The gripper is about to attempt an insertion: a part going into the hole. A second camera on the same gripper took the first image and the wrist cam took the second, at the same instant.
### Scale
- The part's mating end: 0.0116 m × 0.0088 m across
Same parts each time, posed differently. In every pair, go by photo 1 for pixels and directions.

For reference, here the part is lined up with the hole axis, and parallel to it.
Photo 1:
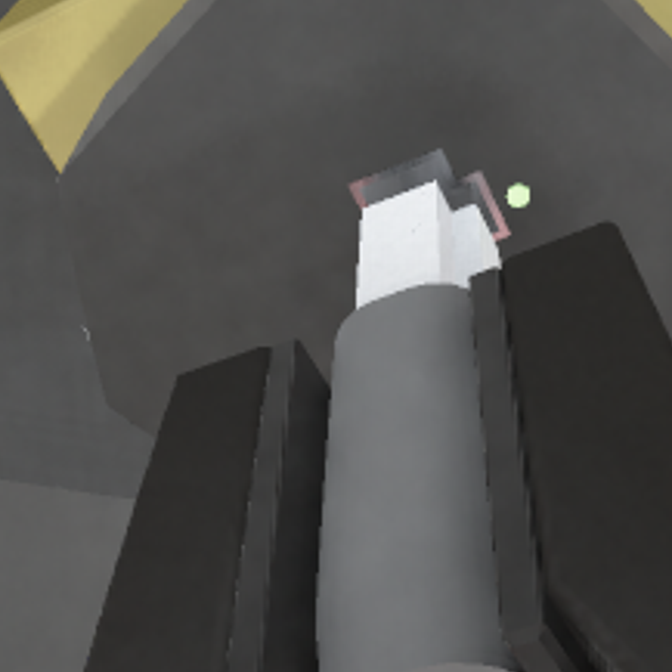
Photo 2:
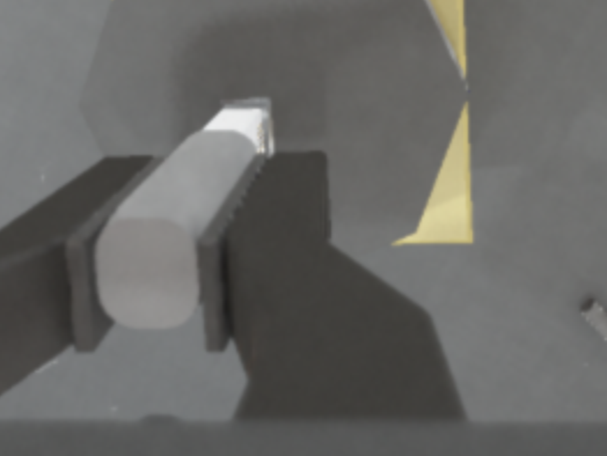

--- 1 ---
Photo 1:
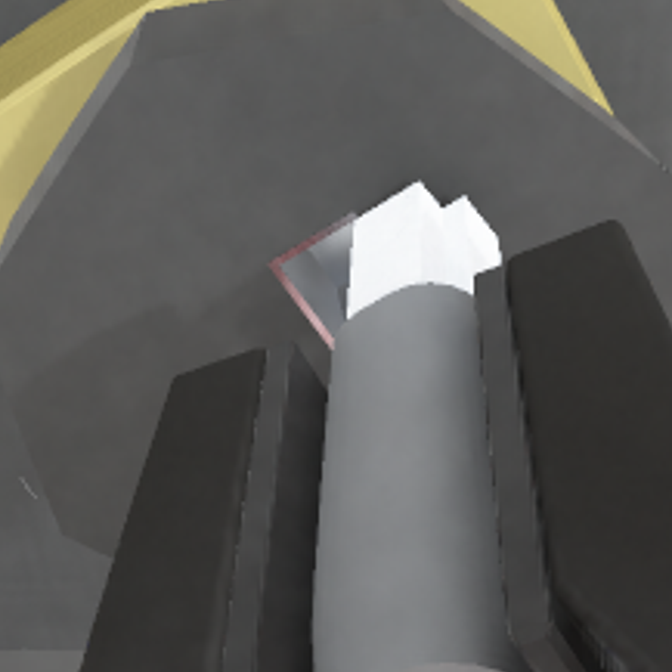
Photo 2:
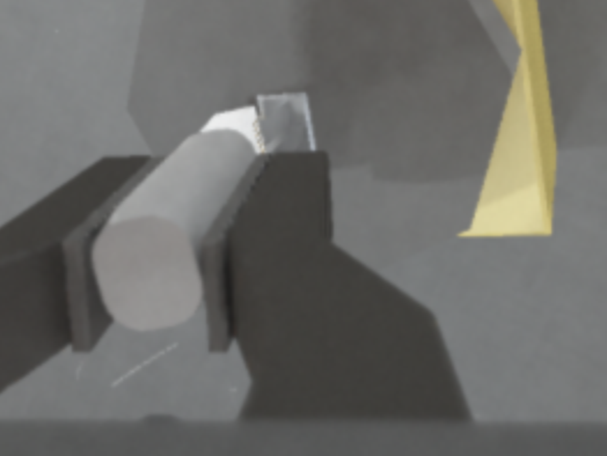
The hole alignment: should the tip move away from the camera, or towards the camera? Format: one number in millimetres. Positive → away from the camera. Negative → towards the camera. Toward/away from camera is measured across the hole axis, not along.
2.8

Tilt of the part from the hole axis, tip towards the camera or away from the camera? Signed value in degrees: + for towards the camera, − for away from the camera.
4
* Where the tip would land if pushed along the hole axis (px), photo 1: [425, 243]

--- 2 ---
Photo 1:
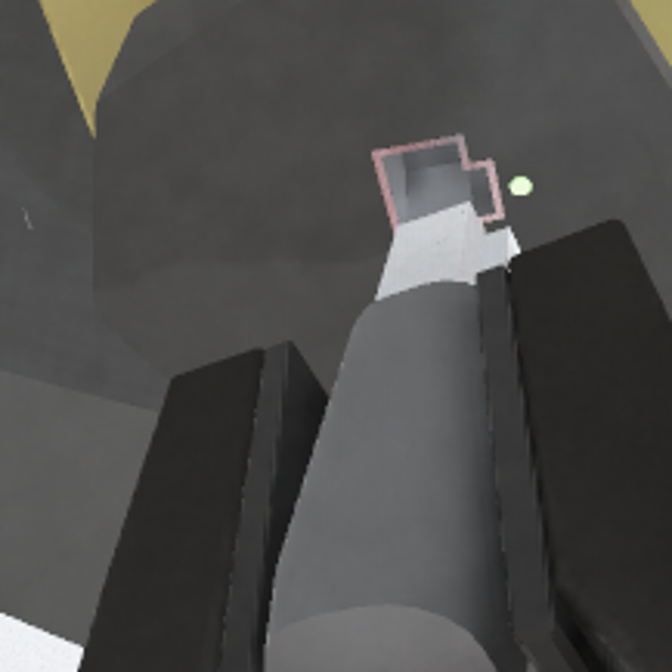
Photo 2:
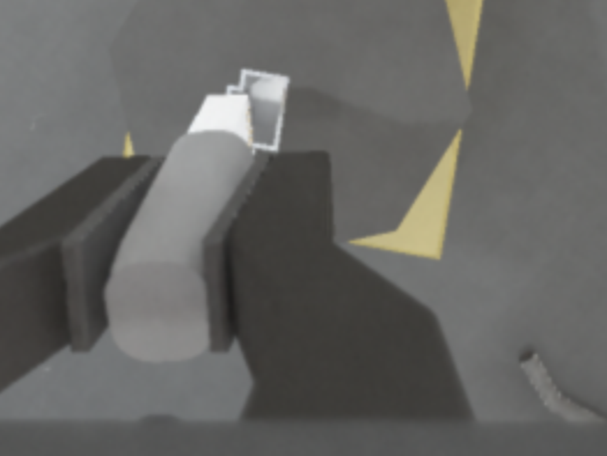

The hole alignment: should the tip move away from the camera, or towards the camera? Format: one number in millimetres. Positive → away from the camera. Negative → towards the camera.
1.4

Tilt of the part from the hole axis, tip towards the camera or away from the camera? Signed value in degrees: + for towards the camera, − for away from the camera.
-13
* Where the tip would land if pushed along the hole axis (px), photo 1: [452, 187]

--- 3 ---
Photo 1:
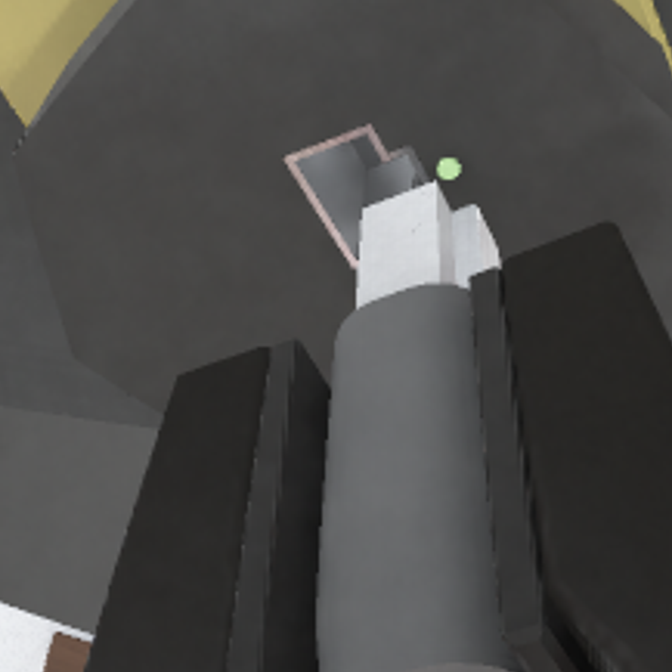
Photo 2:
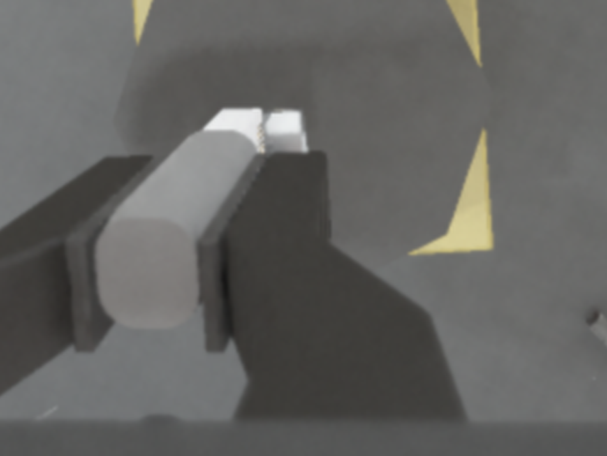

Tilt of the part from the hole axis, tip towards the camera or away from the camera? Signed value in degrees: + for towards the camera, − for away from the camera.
-5
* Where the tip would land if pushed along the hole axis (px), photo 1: [428, 201]

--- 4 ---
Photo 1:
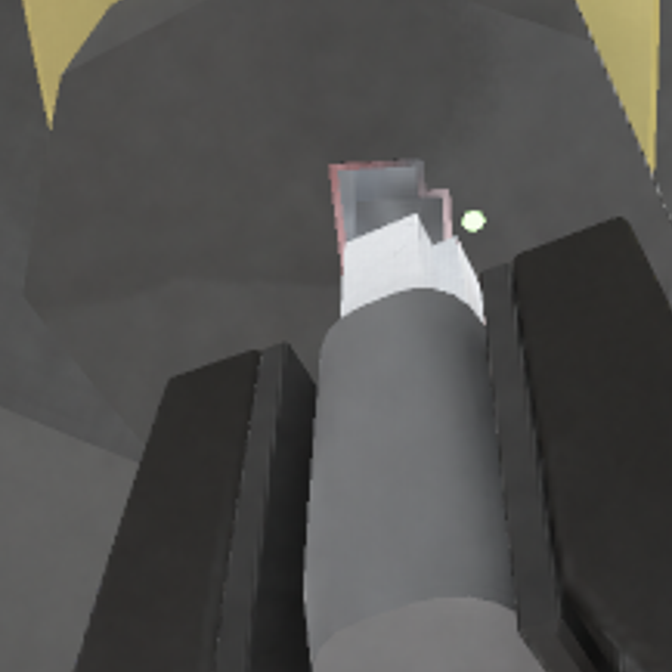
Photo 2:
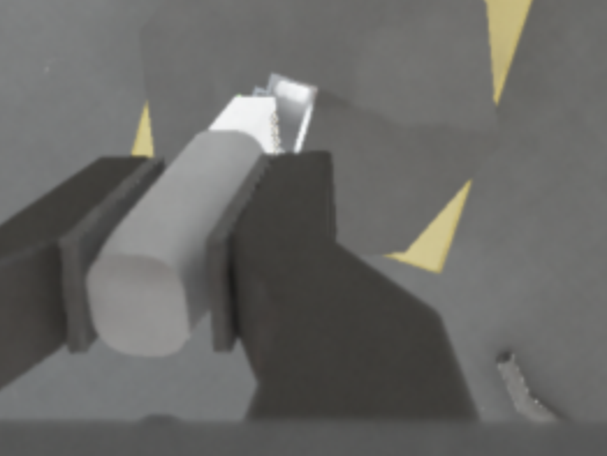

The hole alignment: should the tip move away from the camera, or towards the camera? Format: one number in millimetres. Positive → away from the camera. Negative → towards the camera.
0.5

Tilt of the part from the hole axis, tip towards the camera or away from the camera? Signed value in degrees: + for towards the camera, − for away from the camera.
-9
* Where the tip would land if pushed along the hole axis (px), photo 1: [408, 221]
